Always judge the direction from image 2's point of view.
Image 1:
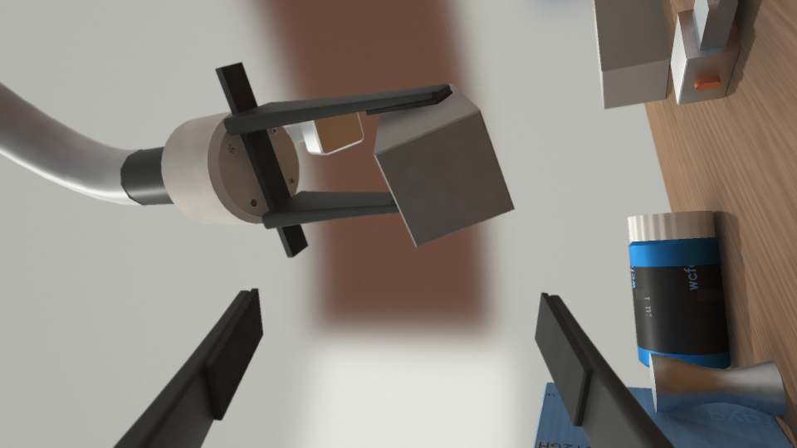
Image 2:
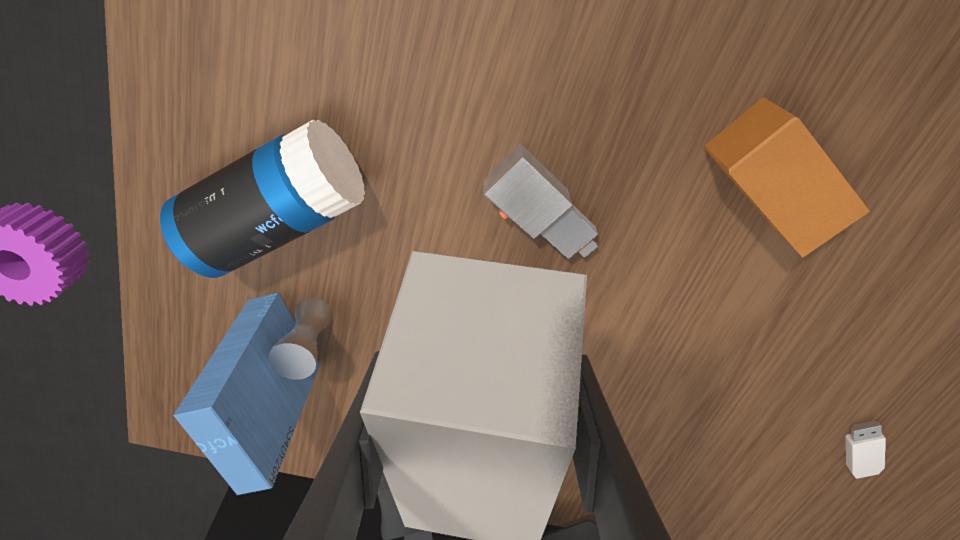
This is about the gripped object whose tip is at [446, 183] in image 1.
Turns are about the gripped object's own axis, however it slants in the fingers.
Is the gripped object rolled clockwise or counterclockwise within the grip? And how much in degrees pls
Clockwise, 9°
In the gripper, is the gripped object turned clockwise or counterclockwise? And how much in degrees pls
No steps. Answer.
Clockwise, 9°
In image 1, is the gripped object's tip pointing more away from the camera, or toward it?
Toward
